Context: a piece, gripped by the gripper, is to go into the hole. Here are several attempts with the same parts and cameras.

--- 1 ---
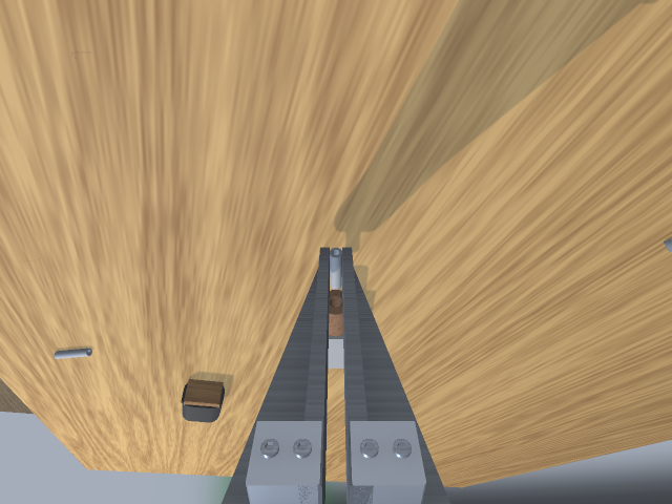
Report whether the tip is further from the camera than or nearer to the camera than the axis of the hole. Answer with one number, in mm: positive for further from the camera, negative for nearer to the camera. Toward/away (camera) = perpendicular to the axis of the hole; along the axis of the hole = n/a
-0.1
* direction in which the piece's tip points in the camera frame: [0.00, 0.60, 0.80]

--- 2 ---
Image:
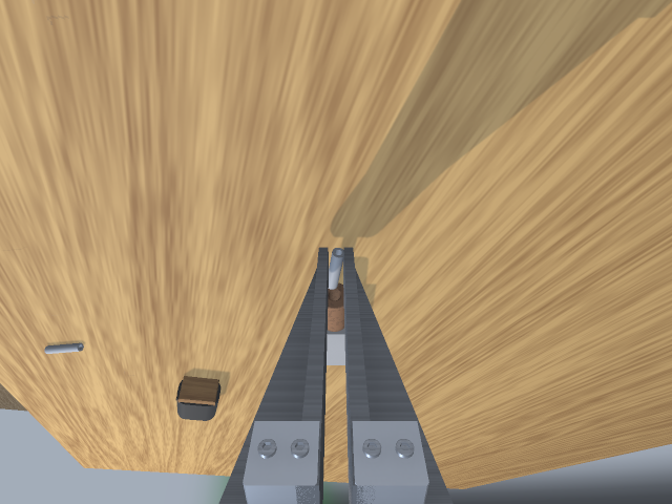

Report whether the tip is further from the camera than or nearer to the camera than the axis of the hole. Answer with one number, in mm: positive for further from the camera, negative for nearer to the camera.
2.2
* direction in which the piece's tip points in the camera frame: [-0.12, 0.59, 0.80]

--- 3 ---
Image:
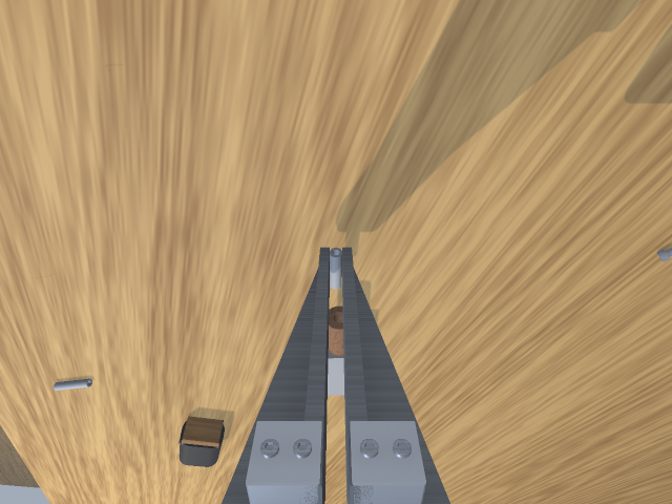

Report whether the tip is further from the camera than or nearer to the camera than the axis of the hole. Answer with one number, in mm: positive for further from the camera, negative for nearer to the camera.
2.0
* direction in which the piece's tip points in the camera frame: [0.00, 0.60, 0.80]

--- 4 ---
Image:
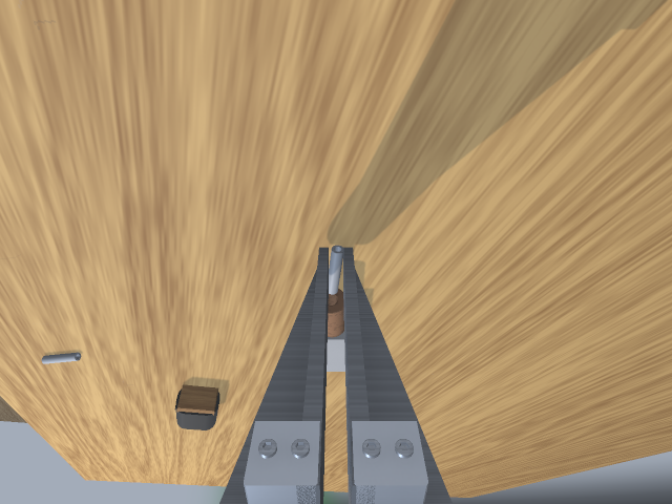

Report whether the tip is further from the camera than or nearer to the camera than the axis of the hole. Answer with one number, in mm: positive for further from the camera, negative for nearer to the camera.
1.4
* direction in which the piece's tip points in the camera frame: [-0.11, 0.74, 0.66]

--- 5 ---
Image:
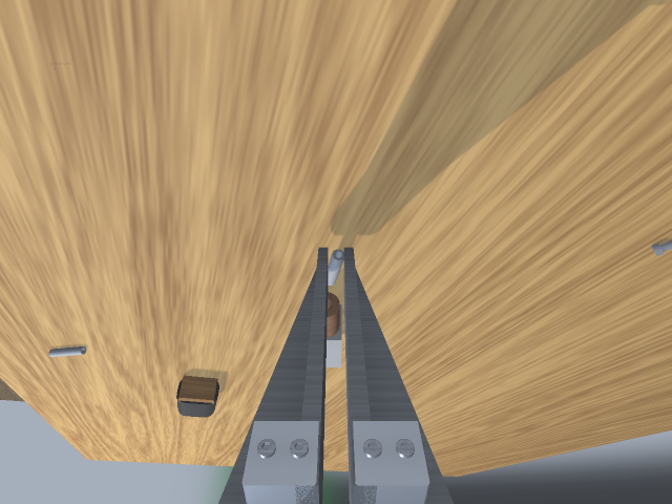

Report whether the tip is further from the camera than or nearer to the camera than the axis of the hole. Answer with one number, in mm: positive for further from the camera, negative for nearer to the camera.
3.4
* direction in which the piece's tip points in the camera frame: [-0.16, 0.49, 0.86]

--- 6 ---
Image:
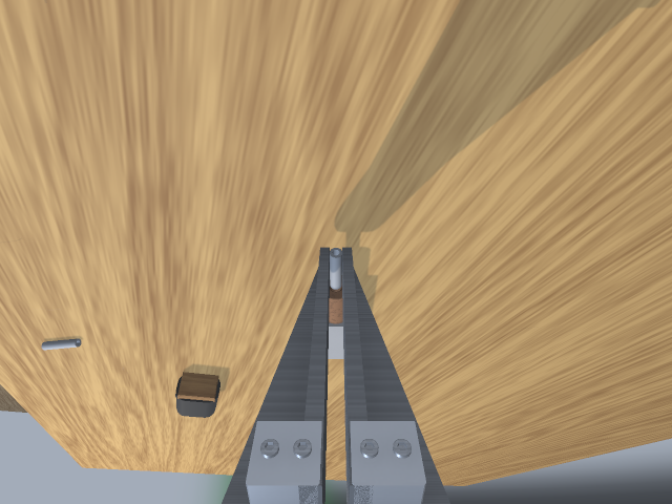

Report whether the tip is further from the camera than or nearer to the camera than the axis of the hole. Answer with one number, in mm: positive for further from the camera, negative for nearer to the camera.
-0.1
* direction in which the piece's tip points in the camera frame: [0.00, 0.59, 0.81]

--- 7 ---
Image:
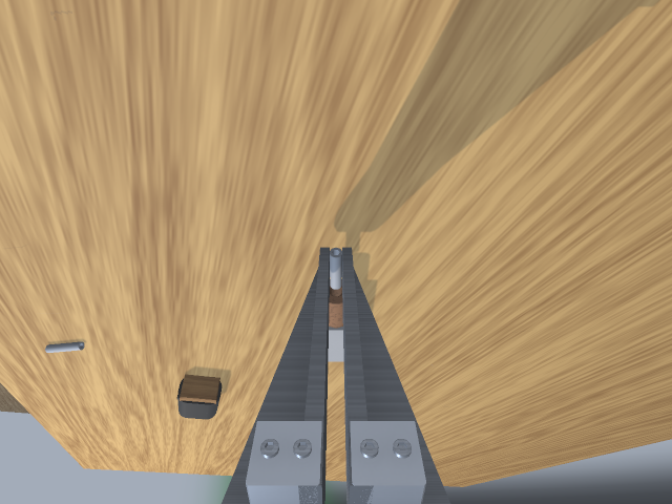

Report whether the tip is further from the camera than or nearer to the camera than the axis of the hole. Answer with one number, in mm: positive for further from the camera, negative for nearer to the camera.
0.0
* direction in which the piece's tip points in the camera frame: [0.00, 0.60, 0.80]

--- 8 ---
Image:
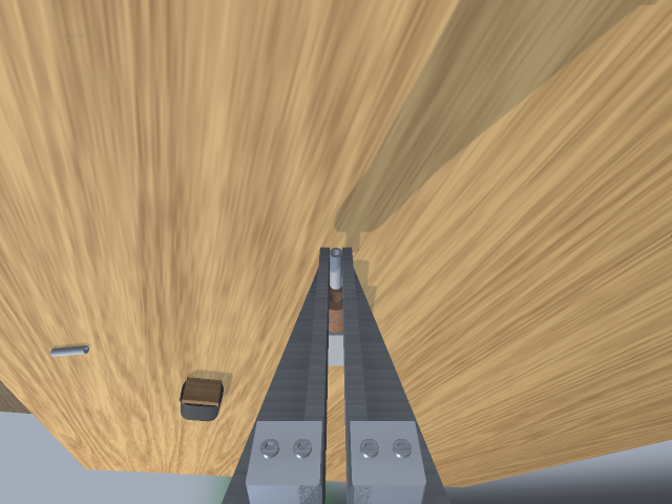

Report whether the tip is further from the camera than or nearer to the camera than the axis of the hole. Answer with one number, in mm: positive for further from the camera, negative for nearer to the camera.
0.1
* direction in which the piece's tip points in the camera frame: [0.00, 0.60, 0.80]
